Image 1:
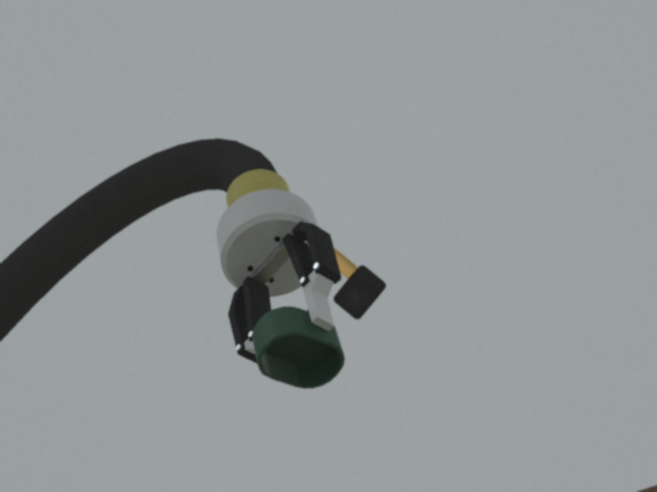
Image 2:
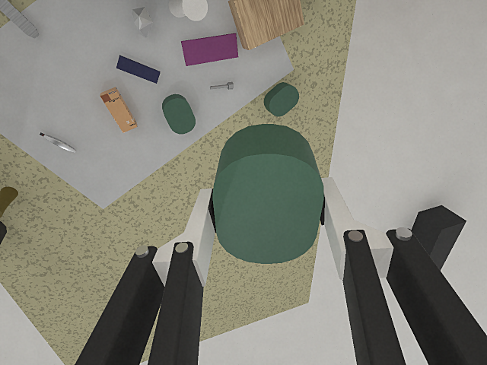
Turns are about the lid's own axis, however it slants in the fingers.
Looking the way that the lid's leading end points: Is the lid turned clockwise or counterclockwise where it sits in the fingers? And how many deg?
Clockwise, 7°
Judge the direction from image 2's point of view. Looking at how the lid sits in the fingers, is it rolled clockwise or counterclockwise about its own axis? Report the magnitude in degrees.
Clockwise, 7°
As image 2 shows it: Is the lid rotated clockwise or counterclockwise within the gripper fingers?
Clockwise
